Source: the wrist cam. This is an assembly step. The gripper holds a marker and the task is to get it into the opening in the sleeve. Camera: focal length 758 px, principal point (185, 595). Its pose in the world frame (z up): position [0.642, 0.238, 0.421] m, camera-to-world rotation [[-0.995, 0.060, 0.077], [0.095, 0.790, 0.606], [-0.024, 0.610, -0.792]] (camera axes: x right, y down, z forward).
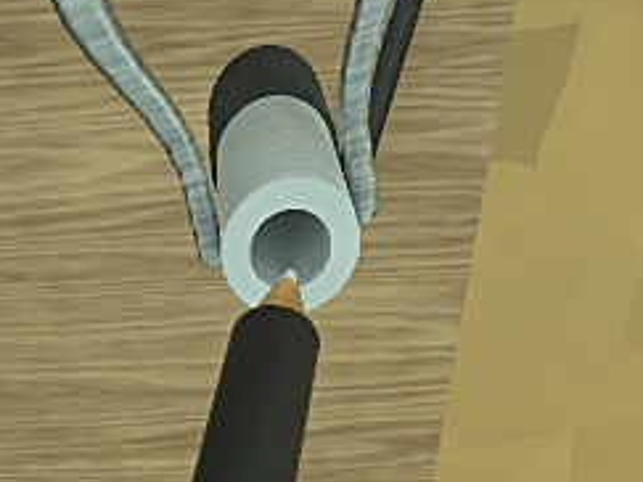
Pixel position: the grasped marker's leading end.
(290, 272)
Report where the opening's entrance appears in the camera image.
(290, 250)
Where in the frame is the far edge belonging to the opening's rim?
(296, 288)
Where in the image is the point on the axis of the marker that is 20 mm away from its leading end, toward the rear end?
(274, 344)
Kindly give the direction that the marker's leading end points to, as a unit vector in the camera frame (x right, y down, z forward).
[0.21, -0.84, 0.50]
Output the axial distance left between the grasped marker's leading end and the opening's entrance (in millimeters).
16.3
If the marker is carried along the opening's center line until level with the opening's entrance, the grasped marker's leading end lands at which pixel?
(283, 232)
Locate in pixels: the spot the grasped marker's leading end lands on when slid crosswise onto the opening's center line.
(297, 291)
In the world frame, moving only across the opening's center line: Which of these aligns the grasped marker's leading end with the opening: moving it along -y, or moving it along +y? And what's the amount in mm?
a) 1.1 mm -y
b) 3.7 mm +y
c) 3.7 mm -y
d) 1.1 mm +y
b
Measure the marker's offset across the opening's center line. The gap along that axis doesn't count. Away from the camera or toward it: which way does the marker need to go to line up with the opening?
away
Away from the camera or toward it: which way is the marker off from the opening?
toward
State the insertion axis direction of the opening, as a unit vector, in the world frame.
[0.00, -0.21, -0.98]
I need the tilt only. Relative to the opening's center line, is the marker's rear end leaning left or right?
left
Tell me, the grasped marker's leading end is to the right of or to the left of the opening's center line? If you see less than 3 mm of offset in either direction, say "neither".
neither
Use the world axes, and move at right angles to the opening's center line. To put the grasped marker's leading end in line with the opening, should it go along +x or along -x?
-x
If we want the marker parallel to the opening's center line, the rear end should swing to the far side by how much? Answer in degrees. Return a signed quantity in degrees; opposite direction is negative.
-6
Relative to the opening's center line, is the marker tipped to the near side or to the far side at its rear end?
far side
